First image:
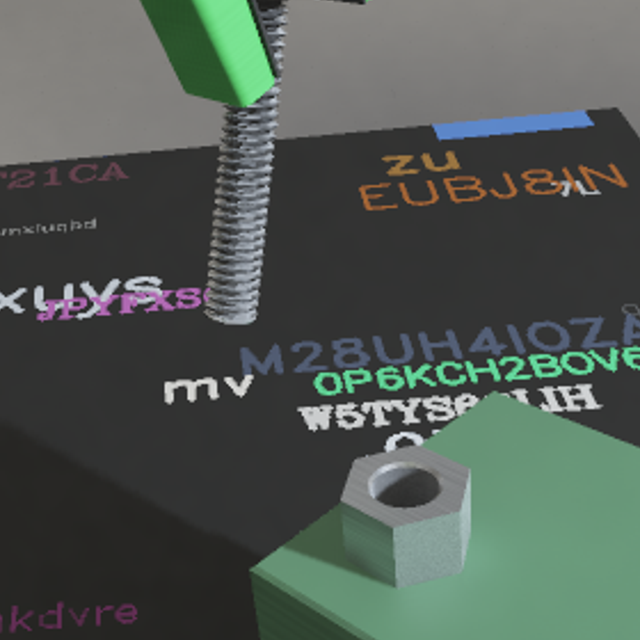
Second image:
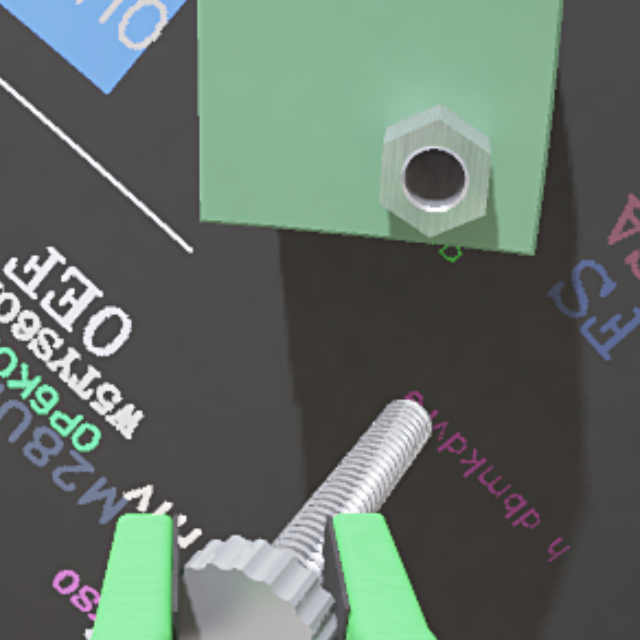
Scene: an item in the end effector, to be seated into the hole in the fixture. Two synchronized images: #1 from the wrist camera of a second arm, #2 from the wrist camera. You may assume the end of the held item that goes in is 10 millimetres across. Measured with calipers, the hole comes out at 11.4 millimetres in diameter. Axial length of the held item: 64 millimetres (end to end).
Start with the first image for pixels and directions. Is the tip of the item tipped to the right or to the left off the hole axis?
left
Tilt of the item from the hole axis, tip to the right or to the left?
left
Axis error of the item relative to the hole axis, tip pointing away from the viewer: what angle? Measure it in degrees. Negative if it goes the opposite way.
-12
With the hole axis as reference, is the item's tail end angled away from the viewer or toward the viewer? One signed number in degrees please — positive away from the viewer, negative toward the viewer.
12
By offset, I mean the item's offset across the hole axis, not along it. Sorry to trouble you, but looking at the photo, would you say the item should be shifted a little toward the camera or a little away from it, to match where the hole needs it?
toward
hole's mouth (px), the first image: (405, 484)
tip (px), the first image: (230, 316)
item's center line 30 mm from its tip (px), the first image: (246, 154)
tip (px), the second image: (407, 422)
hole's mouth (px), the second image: (434, 179)
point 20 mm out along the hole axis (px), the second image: (432, 212)
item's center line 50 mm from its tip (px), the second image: (286, 579)
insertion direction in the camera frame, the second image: [0.26, -0.51, 0.82]
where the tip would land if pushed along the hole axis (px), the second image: (413, 372)
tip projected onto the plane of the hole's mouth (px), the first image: (242, 403)
